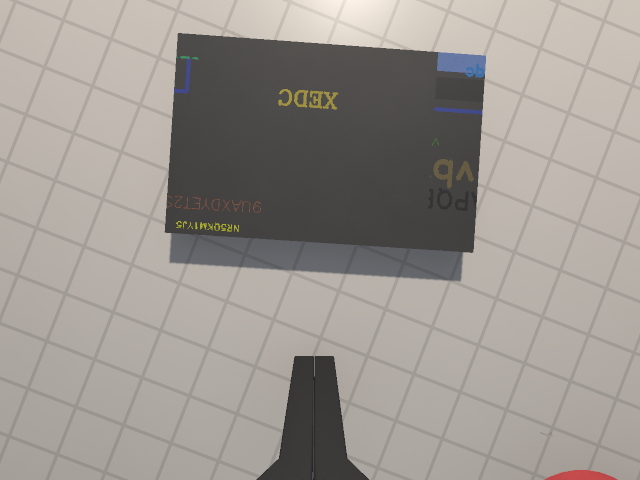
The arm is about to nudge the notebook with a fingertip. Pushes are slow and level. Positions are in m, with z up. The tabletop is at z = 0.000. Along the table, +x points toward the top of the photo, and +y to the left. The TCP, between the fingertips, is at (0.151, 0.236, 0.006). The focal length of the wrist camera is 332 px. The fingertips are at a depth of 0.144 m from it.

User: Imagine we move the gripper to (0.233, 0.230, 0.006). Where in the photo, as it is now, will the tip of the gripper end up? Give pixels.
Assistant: (327, 189)

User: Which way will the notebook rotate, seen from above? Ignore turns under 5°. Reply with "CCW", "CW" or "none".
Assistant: none
